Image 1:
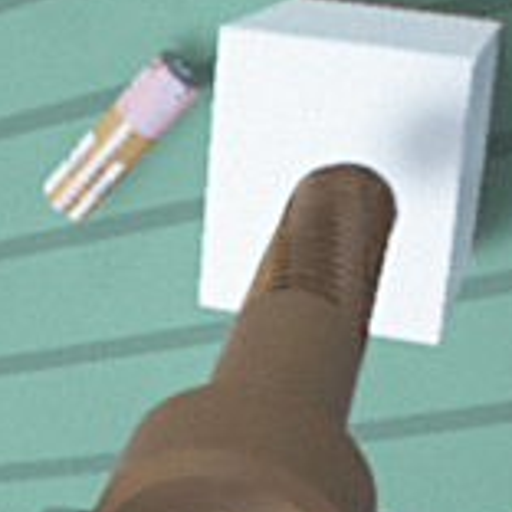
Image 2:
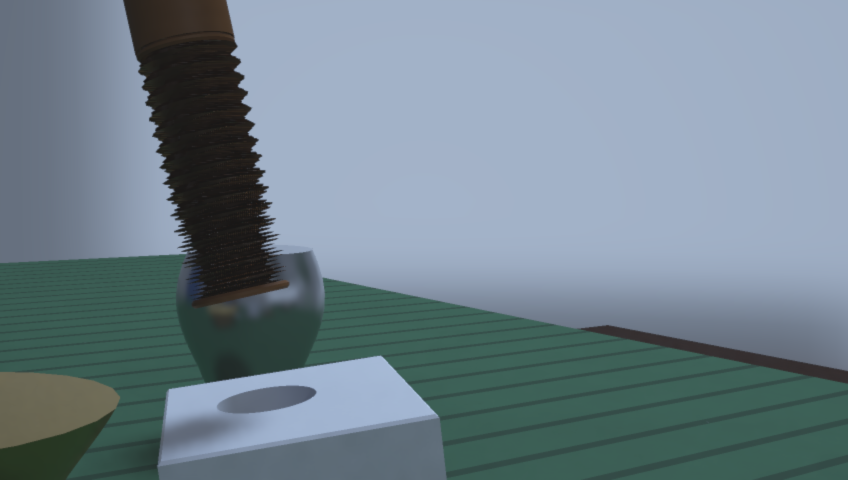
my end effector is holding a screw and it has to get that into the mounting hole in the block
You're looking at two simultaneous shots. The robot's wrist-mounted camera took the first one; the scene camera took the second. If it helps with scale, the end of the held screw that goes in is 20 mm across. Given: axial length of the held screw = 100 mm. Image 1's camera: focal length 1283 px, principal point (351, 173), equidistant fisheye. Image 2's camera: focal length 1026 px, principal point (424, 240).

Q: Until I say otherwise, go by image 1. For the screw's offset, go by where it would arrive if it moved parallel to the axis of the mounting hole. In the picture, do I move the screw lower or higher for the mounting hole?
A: Move it lower in the picture.
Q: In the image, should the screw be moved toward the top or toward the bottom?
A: Bottom
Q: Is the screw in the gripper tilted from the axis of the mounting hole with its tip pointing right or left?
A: Left
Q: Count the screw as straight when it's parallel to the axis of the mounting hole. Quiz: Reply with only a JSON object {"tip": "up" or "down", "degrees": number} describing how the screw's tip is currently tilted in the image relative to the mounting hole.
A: {"tip": "up", "degrees": 8}
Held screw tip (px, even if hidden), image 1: (340, 211)
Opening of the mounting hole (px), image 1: (348, 210)
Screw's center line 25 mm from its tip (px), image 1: (320, 274)
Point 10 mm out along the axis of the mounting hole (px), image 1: (337, 224)
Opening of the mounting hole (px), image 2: (266, 398)
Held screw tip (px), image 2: (241, 298)
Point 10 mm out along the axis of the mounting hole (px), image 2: (260, 350)
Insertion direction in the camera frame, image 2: [0.11, 0.99, 0.10]
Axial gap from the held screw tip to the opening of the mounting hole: 22.0 mm
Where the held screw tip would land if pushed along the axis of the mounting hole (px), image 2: (256, 407)
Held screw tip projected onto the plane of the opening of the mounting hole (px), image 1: (363, 182)
